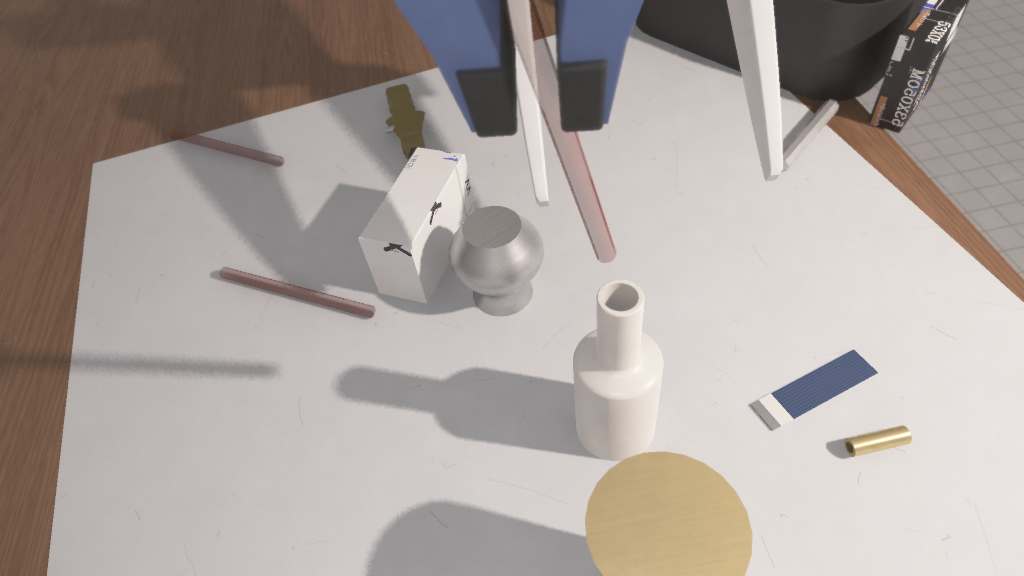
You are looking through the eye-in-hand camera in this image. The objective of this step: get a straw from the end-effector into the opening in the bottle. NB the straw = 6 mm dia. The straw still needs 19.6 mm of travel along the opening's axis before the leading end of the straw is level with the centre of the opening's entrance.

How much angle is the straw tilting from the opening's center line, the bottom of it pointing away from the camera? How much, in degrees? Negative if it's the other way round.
10
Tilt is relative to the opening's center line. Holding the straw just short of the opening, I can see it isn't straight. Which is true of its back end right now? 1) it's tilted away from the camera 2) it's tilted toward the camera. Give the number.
2
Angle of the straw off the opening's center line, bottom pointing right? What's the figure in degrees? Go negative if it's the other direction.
11
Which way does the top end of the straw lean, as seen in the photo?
Left
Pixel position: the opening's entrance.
(620, 296)
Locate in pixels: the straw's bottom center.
(606, 254)
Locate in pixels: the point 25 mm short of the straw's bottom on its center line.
(588, 203)
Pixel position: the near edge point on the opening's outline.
(620, 311)
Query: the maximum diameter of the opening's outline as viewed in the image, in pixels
37
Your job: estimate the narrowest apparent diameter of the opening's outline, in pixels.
28
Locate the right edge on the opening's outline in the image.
(638, 297)
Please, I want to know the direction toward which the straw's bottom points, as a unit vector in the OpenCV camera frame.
[0.31, 0.48, 0.82]
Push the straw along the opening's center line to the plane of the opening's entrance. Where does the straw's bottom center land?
(605, 296)
